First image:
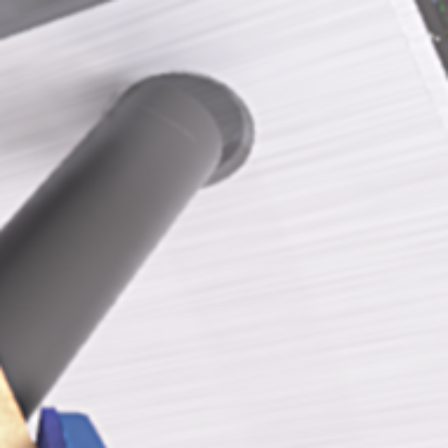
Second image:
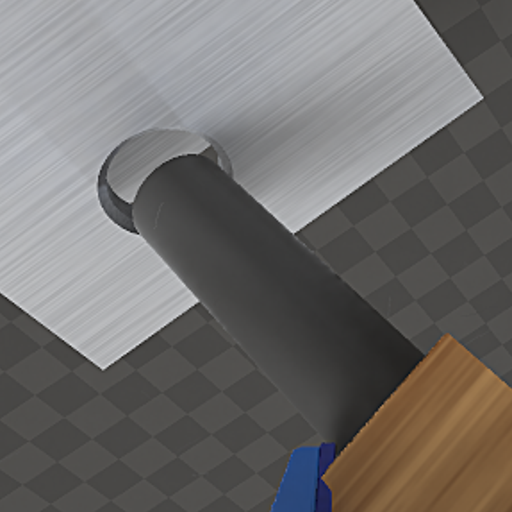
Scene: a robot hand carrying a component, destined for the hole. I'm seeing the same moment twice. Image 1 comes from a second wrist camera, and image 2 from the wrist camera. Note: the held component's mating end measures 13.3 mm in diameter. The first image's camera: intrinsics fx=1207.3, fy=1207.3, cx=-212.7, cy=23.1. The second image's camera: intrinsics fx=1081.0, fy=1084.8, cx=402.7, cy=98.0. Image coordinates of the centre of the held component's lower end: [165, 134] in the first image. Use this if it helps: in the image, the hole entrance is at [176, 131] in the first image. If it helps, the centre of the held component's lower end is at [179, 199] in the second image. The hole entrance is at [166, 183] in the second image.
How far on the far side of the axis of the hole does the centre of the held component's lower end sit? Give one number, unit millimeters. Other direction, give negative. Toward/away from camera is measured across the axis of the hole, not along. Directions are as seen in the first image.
-1.3
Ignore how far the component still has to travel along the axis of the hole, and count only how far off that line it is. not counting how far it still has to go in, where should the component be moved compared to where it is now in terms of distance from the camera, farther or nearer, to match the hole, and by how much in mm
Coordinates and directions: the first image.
farther, 1.3 mm
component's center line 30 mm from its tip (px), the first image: [46, 279]
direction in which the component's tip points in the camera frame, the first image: [0.61, -0.42, 0.67]
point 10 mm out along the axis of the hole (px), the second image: [175, 228]
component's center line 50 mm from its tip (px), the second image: [415, 439]
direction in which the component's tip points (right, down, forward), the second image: [-0.61, -0.41, 0.68]
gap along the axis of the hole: 2.5 mm
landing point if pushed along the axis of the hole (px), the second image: [177, 189]
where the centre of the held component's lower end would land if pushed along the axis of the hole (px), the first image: [166, 121]
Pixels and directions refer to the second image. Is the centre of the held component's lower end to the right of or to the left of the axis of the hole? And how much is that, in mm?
right, 1.2 mm
